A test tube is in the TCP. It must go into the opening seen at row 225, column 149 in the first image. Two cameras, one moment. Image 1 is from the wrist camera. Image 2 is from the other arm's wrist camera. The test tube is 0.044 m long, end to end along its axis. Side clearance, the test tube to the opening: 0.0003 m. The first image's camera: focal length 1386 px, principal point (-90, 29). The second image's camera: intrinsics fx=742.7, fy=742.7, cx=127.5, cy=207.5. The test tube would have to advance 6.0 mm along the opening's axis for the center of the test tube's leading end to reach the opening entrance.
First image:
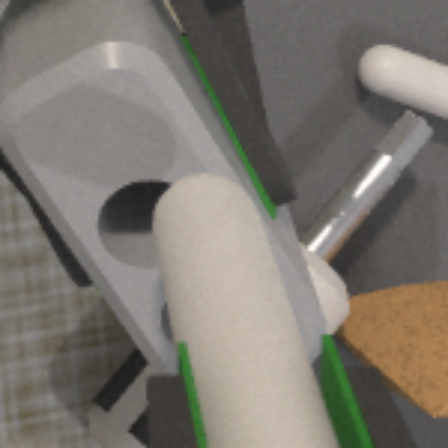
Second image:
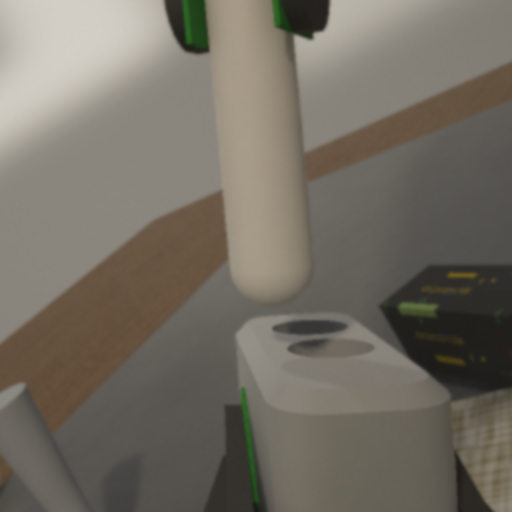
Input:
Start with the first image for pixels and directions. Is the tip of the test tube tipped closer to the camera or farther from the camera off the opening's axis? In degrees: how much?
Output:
Farther, 1 degree
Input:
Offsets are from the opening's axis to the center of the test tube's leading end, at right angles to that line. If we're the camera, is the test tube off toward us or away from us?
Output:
toward us
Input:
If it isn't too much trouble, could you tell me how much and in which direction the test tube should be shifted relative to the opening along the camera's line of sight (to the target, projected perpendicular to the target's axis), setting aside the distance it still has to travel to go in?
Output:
5.3 mm away from the camera
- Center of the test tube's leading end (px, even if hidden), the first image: (199, 201)
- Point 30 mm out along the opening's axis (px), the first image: (180, 420)
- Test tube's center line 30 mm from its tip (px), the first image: (252, 398)
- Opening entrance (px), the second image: (330, 347)
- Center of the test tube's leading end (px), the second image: (275, 306)
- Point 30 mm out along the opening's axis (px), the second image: (313, 99)
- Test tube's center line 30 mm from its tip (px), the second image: (251, 48)
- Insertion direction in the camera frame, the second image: [0.07, 1.00, 0.03]
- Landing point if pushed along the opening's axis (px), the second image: (279, 357)
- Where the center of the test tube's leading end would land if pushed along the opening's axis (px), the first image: (192, 170)
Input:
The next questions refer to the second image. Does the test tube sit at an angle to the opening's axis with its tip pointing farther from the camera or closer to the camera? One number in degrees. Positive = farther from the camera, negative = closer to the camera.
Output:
1
